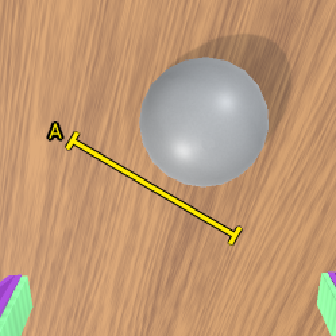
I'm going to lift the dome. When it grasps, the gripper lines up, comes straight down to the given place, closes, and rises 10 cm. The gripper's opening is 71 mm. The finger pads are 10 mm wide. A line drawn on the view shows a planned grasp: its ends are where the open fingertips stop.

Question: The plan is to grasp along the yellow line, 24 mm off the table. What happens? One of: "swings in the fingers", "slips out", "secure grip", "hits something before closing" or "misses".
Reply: misses
